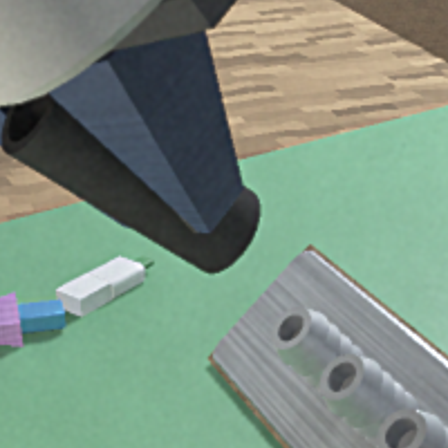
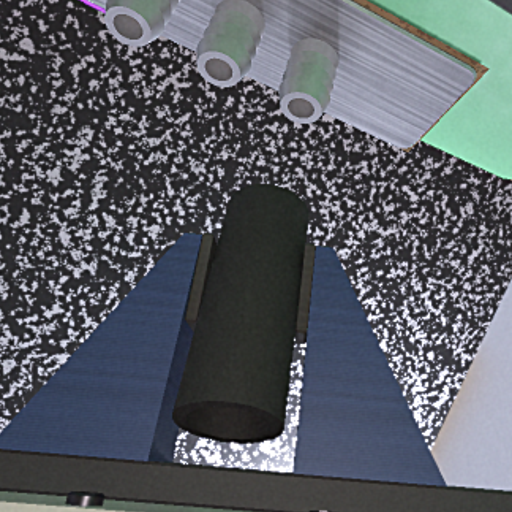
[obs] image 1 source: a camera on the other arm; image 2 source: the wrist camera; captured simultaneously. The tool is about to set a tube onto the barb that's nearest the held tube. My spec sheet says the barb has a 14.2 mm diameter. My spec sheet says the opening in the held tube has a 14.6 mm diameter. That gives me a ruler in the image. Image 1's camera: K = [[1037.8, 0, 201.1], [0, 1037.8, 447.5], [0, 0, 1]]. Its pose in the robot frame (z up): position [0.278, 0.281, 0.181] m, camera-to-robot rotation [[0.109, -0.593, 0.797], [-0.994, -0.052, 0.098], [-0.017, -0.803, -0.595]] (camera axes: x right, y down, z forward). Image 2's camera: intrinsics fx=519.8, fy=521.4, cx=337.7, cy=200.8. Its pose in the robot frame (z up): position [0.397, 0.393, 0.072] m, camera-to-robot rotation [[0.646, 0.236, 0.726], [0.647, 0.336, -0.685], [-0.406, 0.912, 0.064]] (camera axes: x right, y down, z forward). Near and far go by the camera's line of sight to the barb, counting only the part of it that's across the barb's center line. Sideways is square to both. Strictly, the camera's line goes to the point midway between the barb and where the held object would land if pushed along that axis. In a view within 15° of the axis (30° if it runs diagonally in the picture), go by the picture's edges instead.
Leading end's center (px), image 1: [228, 232]
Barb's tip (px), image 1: [290, 327]
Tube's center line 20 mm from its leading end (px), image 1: [155, 185]
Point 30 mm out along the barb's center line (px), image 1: [208, 255]
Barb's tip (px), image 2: [300, 108]
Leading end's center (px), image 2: [268, 211]
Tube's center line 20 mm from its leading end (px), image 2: [255, 281]
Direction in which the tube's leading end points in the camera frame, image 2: [0.05, -0.73, 0.69]
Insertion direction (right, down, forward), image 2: [0.14, -0.79, 0.59]
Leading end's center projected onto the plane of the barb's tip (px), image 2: [293, 123]
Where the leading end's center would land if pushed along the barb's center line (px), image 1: [308, 306]
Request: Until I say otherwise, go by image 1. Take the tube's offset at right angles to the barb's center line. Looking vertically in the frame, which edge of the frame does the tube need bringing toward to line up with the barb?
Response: The bottom edge
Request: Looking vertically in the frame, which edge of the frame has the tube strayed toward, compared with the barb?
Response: The top edge
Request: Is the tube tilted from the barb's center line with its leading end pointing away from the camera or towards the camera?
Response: Towards
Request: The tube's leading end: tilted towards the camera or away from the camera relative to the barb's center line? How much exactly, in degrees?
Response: 2° towards
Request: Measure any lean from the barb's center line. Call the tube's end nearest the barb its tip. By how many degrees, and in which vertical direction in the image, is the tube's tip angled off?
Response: 8° up
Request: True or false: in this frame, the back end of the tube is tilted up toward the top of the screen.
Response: False
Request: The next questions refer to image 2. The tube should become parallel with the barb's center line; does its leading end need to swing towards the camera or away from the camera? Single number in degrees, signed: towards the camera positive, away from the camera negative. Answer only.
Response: 8
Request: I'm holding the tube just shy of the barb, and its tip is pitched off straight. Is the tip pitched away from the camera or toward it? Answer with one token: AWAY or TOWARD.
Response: AWAY
